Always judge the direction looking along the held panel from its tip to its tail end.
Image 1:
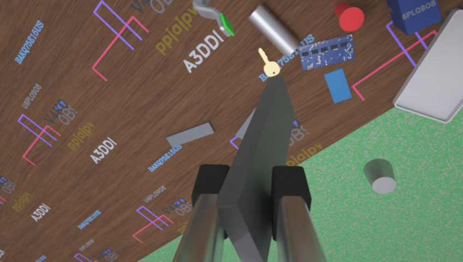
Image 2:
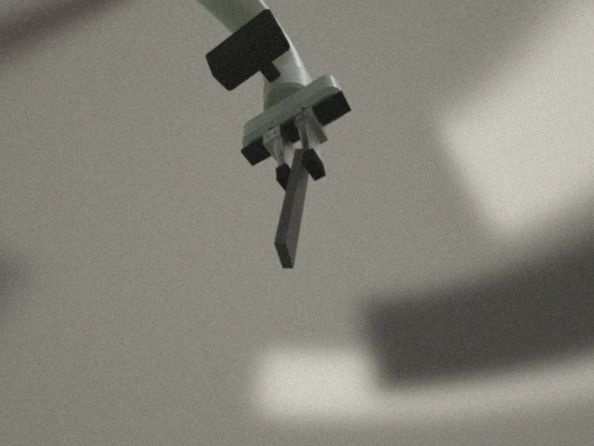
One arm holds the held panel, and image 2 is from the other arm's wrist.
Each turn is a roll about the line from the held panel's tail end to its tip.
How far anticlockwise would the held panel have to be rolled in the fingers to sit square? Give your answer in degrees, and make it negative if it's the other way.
+20
